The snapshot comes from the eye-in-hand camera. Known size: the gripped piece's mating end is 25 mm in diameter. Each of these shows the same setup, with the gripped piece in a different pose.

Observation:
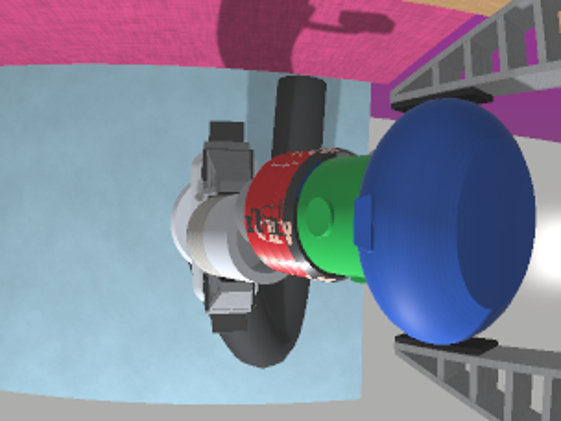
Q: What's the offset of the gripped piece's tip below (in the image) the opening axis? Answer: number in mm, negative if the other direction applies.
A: -9.5
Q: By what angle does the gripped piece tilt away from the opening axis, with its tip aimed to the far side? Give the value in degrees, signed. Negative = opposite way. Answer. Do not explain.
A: +0.3
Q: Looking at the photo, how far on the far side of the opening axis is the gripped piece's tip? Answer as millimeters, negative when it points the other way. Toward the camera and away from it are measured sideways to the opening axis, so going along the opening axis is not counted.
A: -8.0
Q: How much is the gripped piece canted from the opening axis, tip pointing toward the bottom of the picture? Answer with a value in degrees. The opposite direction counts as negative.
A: -2.9
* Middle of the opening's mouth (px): (267, 237)

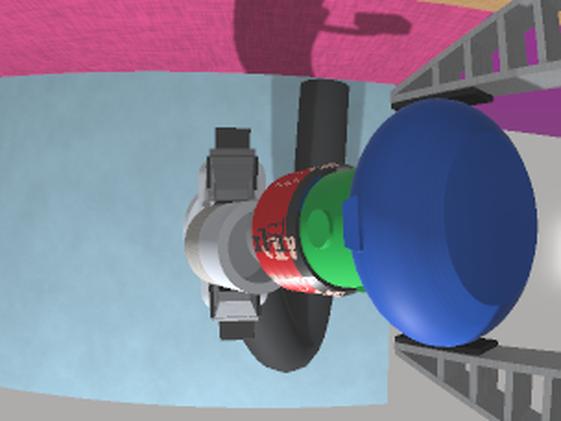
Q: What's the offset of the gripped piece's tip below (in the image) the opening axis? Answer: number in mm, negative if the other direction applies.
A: -5.1
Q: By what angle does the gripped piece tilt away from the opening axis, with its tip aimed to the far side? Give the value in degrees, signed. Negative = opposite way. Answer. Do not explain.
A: +0.3
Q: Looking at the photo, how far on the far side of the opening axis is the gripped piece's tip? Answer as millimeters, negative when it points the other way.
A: +0.9
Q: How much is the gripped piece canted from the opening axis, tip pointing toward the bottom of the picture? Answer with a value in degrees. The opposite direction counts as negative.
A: +2.3
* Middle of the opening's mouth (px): (260, 247)

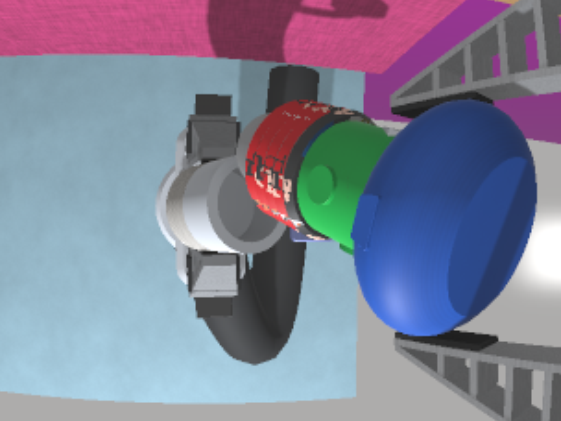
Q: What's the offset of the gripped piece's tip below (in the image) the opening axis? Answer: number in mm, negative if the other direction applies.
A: -17.8
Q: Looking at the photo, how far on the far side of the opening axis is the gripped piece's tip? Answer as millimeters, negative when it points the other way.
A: +5.9
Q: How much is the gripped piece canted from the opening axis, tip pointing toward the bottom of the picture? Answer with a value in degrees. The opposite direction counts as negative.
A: -19.1
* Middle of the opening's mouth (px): (251, 203)
